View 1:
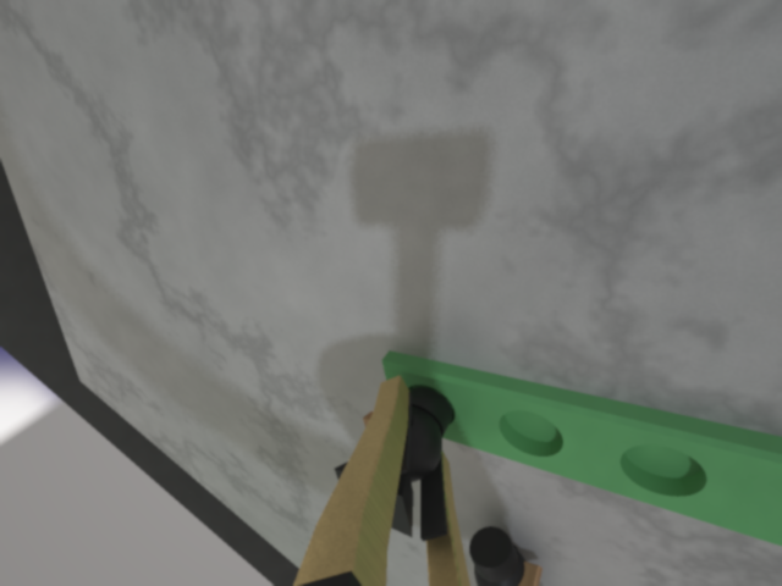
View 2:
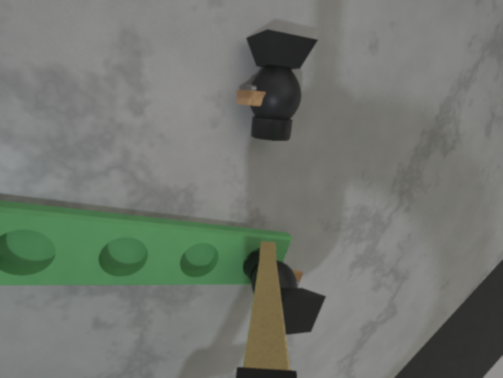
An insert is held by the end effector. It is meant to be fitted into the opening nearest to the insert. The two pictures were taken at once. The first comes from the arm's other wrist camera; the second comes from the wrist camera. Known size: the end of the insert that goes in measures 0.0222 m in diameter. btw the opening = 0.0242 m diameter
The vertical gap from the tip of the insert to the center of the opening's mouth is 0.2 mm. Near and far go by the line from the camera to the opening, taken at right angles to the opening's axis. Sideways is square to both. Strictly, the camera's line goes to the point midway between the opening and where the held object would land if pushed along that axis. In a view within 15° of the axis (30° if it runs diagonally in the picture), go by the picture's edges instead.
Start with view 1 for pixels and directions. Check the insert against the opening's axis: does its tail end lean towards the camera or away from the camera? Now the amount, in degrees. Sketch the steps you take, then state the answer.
If it were straight, the insert would be seen about 53° from end-on
It's seen about 53° from end-on
Its tail end leans 53 - 53 = 0°
Answer: 0 degrees
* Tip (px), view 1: (429, 405)
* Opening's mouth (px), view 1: (429, 405)
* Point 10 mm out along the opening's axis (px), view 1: (419, 422)
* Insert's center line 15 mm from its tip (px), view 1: (414, 430)
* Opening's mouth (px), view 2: (258, 262)
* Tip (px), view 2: (258, 263)
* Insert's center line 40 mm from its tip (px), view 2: (289, 303)
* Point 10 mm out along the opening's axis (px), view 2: (265, 271)
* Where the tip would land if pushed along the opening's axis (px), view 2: (258, 263)
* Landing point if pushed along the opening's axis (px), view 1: (429, 405)
